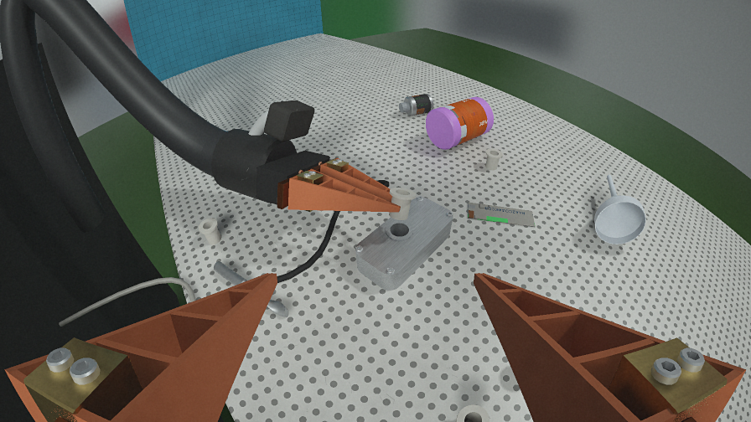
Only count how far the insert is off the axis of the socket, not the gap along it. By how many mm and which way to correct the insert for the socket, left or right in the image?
1.4 mm right
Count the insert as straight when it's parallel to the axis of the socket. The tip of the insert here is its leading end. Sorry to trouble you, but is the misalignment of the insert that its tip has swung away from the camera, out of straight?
No
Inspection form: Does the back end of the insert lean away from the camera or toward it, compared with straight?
The back end leans 19° away from the camera.
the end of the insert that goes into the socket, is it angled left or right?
left
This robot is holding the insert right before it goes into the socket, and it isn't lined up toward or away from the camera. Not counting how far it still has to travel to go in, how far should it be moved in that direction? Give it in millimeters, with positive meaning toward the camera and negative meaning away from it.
-4.5 mm
